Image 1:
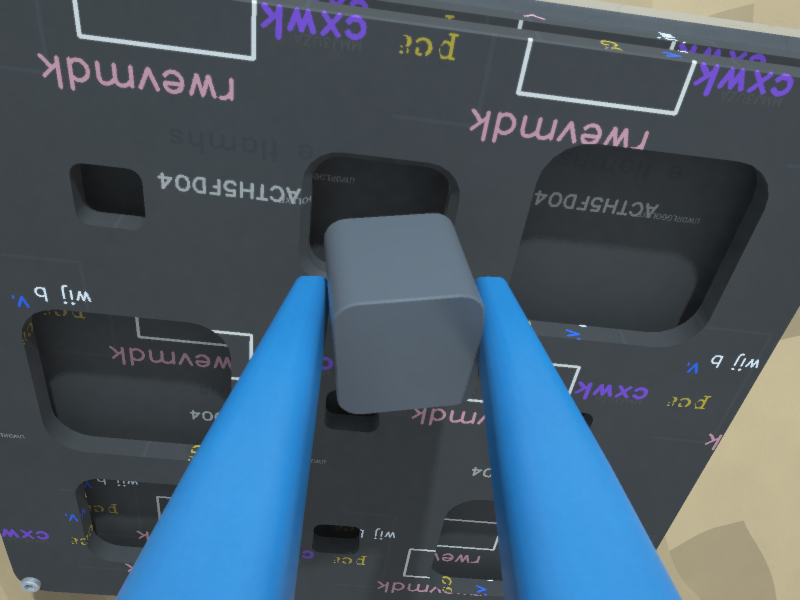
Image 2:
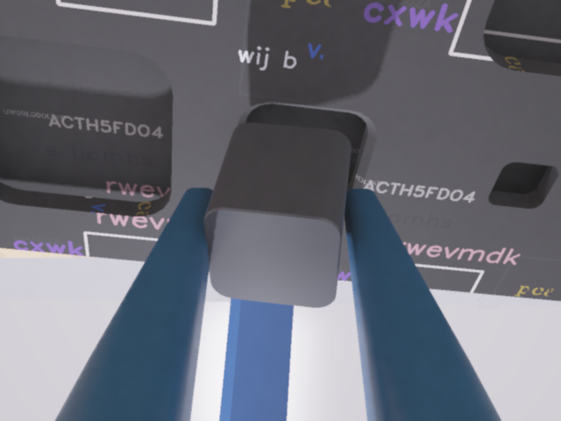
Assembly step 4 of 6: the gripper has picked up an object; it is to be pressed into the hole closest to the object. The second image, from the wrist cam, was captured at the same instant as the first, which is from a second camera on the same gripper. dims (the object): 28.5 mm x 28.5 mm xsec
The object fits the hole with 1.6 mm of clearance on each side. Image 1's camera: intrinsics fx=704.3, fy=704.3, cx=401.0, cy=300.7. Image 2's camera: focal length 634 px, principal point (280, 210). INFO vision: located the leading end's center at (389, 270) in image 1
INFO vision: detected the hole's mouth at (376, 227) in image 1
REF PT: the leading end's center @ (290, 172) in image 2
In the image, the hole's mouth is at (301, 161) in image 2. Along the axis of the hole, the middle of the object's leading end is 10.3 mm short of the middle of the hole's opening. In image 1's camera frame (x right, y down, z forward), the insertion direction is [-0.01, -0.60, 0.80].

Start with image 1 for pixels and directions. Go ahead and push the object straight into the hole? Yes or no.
No. Swing the object's tail end 8° left, pivoting on its leading end. Twist it 7° clockwise, as seen from its tail end. Shift the object 3.2 mm left and 4.9 mm toward the camera. Then guide it straight in.
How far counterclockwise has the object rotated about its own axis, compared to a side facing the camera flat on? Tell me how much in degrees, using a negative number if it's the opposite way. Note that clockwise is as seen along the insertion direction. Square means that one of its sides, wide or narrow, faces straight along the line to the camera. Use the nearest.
-10
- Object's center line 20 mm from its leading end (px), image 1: (401, 325)
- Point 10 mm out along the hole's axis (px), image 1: (375, 250)
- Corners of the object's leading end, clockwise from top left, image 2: (231, 119), (352, 130), (343, 219), (236, 208)
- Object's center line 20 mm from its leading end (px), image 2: (278, 228)
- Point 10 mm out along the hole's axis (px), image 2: (302, 186)
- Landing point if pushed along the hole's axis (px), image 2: (290, 146)
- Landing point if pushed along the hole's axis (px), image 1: (390, 245)
